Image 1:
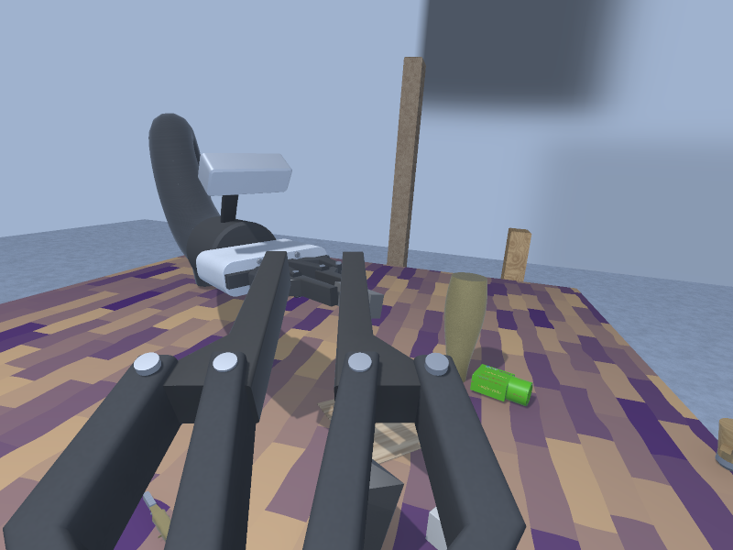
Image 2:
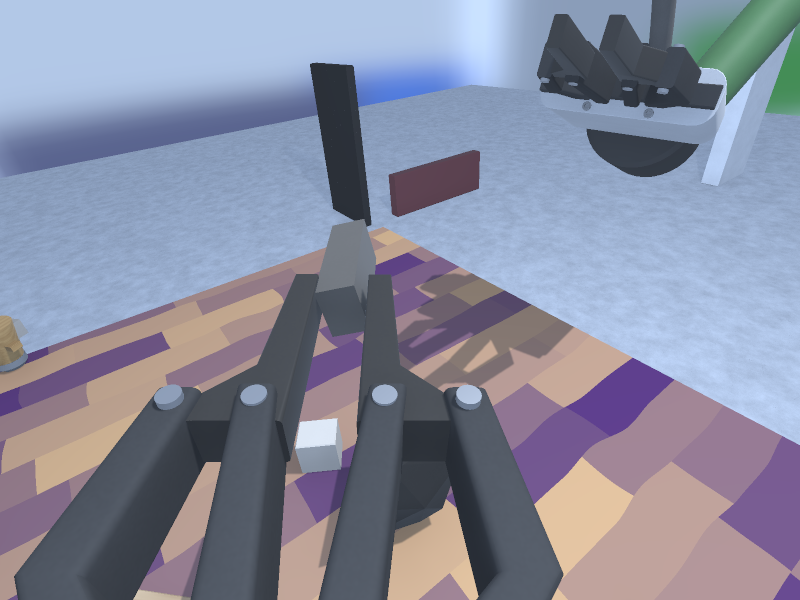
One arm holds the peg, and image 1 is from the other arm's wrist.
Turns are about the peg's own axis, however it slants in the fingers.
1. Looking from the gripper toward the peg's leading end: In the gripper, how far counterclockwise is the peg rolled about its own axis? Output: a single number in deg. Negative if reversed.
+14
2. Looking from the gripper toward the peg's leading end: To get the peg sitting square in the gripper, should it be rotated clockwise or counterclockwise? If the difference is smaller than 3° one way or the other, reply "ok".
clockwise
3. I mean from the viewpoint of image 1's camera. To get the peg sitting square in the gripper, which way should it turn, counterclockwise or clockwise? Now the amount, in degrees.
counterclockwise, 14°
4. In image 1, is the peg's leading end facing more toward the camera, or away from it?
toward
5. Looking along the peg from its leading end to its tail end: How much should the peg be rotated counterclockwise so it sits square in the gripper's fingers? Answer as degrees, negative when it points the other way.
+14
